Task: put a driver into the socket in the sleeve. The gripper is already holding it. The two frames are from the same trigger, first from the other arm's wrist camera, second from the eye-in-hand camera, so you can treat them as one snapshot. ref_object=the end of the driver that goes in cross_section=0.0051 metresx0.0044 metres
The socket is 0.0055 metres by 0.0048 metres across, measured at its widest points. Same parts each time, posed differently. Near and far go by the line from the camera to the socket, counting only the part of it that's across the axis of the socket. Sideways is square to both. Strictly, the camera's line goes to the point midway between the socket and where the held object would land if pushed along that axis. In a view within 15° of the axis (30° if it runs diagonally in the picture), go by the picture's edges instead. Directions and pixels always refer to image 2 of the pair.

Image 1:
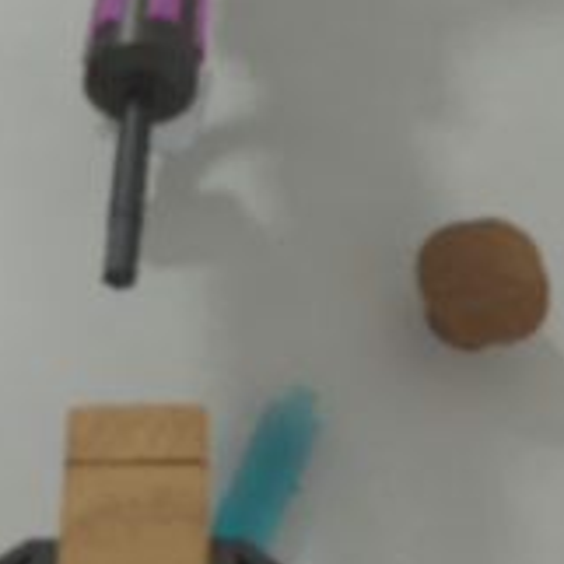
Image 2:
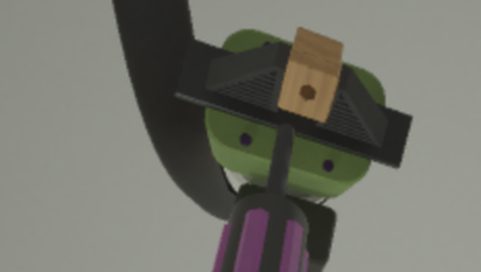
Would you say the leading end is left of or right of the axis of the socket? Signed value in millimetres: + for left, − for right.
3.7
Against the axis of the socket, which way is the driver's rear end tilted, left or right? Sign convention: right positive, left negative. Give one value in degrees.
2
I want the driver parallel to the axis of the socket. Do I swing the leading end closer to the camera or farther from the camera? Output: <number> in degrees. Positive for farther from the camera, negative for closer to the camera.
2
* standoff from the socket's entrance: 23.1 mm

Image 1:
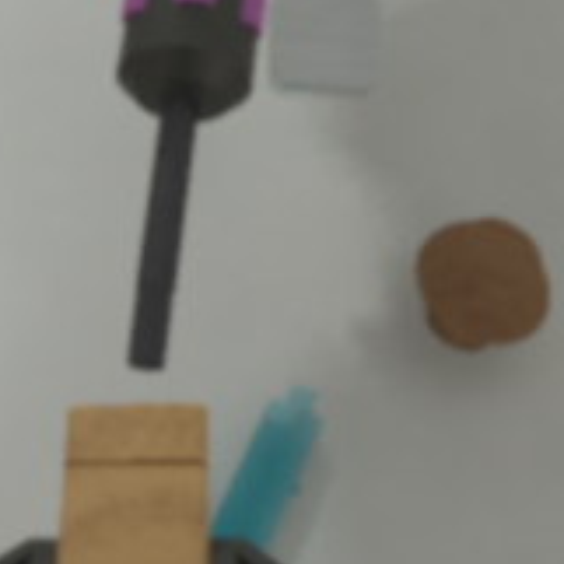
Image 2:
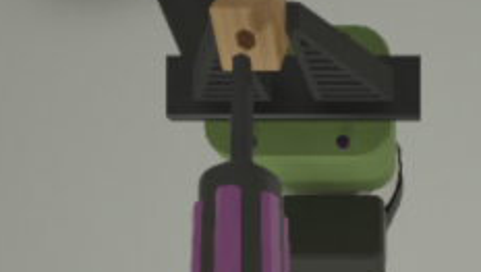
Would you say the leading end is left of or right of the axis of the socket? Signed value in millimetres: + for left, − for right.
-1.2
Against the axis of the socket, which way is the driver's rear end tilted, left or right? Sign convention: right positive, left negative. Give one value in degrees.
17
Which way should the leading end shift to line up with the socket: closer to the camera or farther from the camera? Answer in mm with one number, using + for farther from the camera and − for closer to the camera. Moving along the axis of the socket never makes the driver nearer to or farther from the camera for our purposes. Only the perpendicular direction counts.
-1.2
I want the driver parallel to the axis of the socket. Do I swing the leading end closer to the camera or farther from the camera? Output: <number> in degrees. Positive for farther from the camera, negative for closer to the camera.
13
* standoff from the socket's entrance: 8.5 mm

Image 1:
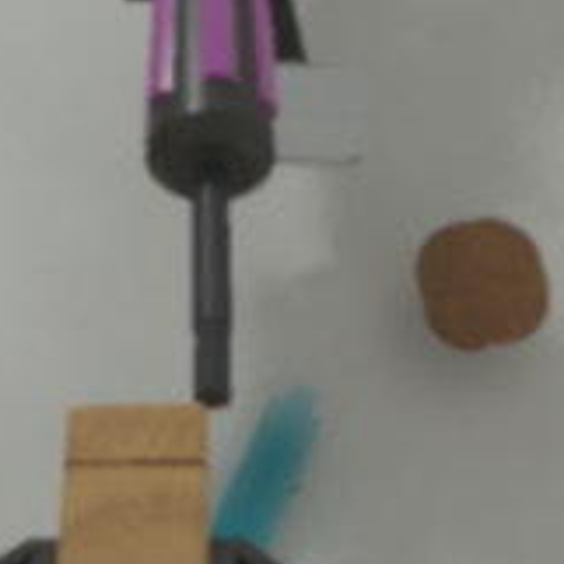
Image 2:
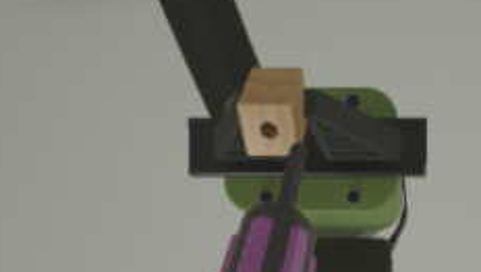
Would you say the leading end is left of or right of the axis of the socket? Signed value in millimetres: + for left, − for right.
-9.4
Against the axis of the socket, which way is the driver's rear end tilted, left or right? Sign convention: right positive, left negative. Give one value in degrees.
0
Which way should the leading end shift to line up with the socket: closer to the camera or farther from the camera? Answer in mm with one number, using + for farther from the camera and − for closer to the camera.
-0.9
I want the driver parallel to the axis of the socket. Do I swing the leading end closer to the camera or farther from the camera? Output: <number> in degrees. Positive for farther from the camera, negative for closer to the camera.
0
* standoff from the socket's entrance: 2.2 mm

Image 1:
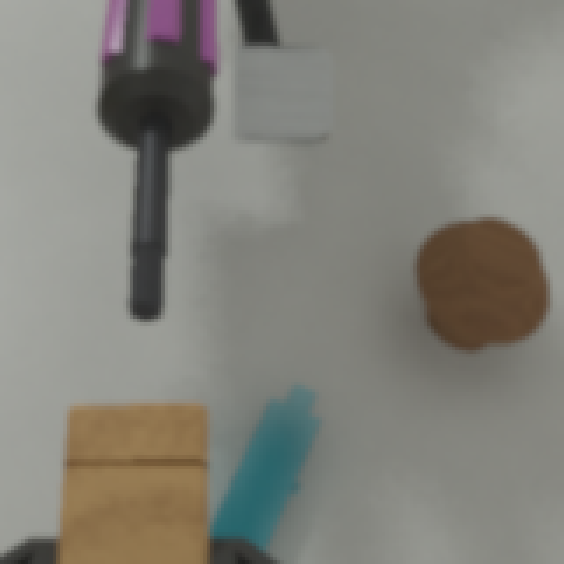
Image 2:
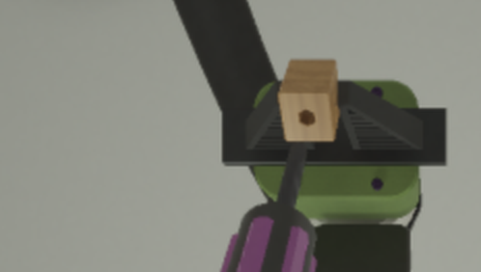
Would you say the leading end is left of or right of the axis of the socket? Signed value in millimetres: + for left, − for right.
0.0
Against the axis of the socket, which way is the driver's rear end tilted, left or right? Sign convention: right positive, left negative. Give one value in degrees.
0
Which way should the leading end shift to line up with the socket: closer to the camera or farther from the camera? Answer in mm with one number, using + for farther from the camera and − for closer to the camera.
0.0
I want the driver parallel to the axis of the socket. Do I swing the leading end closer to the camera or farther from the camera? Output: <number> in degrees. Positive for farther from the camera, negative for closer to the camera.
0
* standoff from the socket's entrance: 18.0 mm

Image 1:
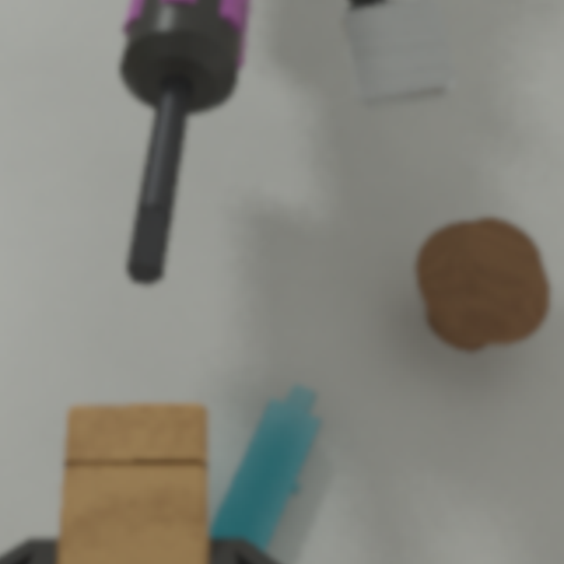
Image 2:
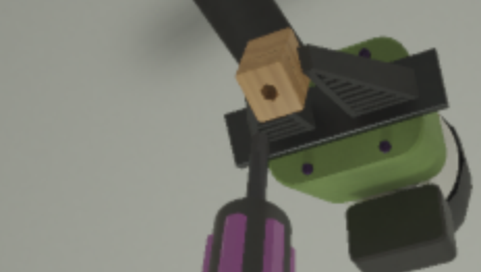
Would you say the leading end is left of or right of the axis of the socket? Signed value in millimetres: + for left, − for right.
-1.5
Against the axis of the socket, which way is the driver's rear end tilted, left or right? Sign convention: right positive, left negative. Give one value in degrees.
6
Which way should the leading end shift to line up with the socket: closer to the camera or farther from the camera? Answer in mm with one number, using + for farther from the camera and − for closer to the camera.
-2.1
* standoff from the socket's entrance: 22.1 mm
